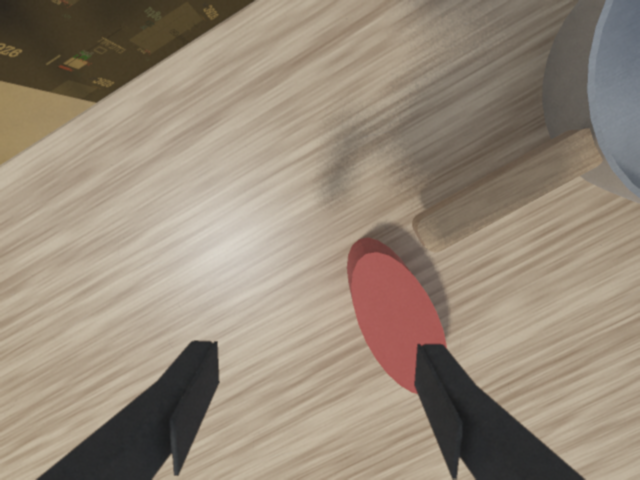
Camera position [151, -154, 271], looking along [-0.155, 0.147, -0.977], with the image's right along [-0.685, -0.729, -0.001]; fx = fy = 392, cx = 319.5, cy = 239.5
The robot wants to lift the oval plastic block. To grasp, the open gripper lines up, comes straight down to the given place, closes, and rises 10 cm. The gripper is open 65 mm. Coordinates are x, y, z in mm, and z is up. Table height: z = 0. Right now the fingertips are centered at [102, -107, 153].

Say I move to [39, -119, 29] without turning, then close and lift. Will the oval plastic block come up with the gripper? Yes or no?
Yes
